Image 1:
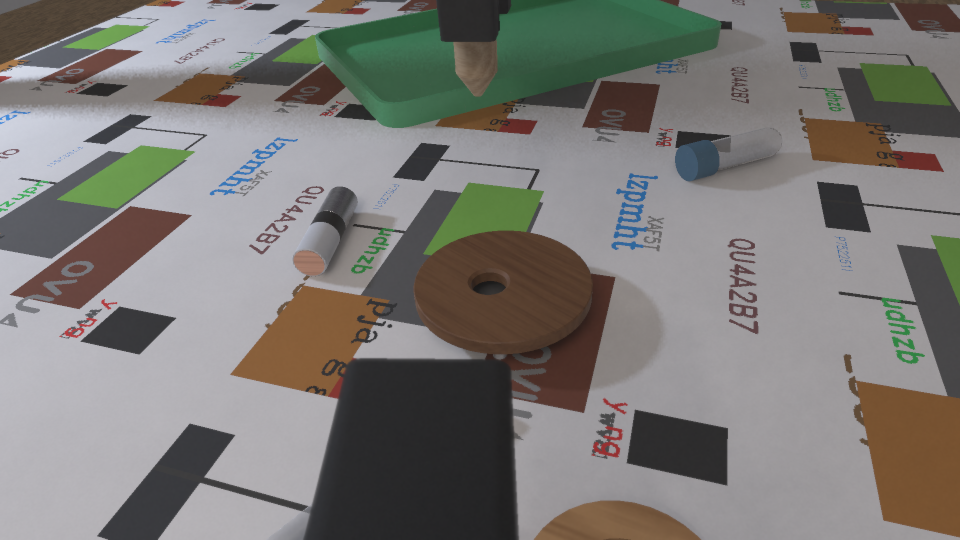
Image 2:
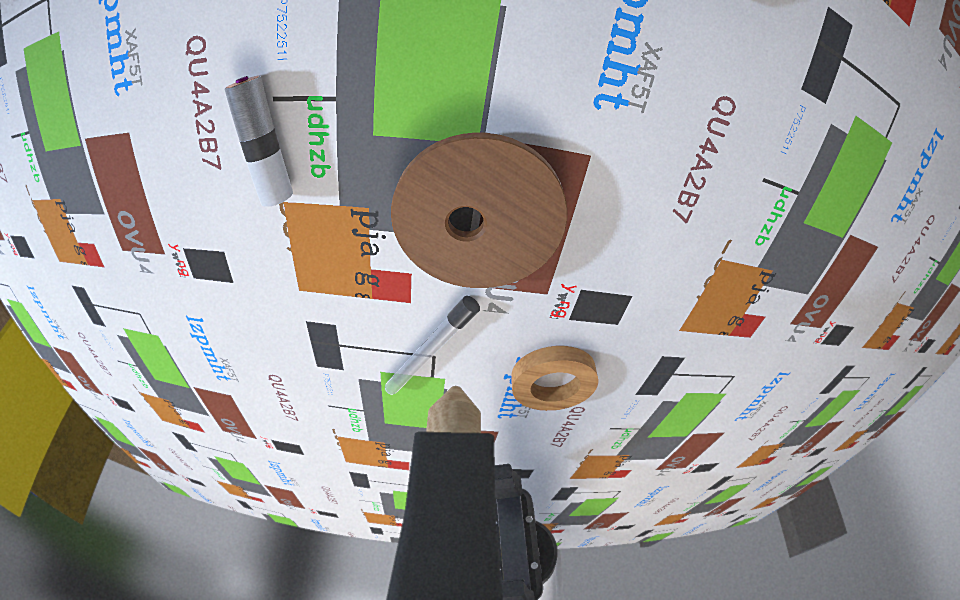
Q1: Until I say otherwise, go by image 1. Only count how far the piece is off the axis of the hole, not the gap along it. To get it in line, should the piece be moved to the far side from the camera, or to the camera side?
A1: To the far side from the camera, 1.0 mm.
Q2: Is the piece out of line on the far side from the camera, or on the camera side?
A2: On the camera side, 1.0 mm.
